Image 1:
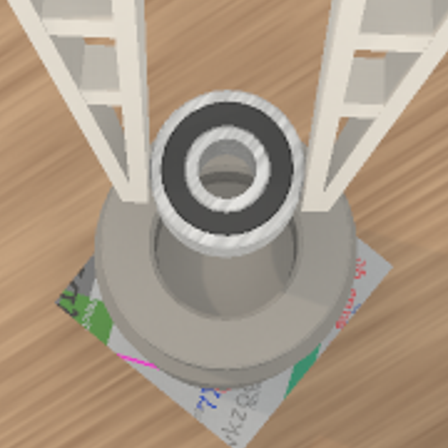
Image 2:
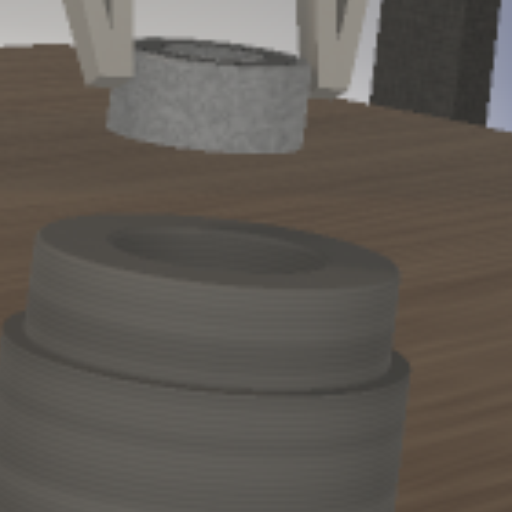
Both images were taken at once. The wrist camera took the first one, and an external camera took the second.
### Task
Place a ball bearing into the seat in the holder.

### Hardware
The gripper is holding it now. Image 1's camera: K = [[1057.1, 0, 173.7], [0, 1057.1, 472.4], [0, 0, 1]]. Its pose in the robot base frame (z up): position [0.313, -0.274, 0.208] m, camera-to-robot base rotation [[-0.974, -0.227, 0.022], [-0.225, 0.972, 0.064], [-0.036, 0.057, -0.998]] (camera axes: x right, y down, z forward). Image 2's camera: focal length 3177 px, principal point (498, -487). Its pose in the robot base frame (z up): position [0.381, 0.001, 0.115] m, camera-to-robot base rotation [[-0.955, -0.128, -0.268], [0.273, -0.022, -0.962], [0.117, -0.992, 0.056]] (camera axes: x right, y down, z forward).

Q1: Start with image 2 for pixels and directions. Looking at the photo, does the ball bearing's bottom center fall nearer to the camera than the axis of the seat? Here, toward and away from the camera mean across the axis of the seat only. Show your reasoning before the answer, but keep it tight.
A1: Bottom at (204, 135), seat at (219, 249)
Gap along the axis ≈ 9.7 mm
Pushed straight in, it lands at (192, 236)
Its miss has a component of 10.5 px further from the camera
Scale that way ≈ 1.91 px/mm
Offset = 10.5 / 1.91 = 5.5 mm
So: No

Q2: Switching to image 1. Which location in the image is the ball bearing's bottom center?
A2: (226, 183)

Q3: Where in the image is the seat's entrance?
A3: (226, 243)

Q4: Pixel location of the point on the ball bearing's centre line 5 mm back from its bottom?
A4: (226, 174)

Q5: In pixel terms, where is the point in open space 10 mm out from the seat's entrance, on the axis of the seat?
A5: (227, 230)

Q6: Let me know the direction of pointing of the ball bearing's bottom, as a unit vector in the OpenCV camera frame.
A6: [0.04, -0.06, 1.00]

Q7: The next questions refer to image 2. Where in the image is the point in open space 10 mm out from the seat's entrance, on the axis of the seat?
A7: (232, 143)

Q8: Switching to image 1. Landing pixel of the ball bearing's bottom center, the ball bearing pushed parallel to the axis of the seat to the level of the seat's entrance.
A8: (225, 198)
